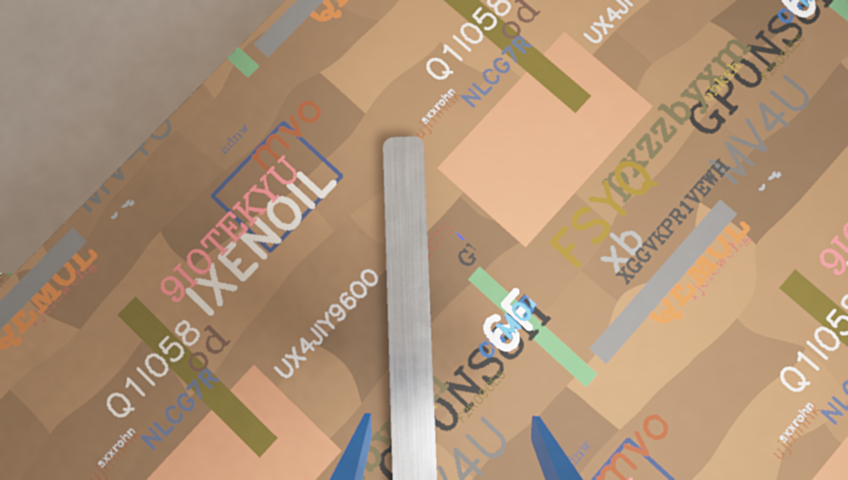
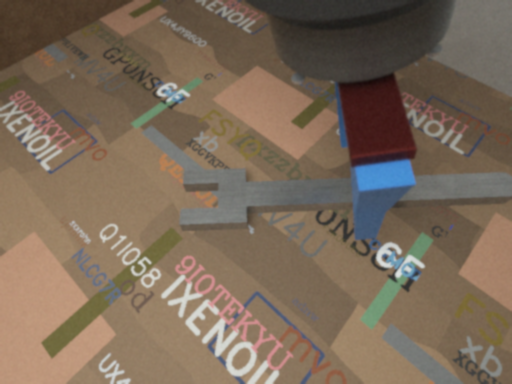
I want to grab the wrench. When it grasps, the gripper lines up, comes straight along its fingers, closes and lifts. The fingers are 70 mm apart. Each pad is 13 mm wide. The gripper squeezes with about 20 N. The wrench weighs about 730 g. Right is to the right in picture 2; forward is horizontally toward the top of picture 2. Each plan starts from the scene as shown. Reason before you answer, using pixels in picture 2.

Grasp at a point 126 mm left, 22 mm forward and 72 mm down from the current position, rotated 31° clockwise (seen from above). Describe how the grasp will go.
Open fingertips: [170, 237] and [216, 179]
Their height above the table: -23 mm
Way in: a finger hits the table at [204, 161].
Answer: A finger hits the table on the way in.

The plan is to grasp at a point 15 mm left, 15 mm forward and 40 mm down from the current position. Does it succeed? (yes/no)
Open fingertips: [326, 237] and [318, 161]
Their height above the table: 9 mm
Way in: clear.
The fingers overlap it by 6 mm from their tips.
Width at the pads: 23 mm
Once gripped, the pads press on it head-on.
Weight: about 730 g
Center of mass: [332, 194]
The pads can hold that.
Answer: yes
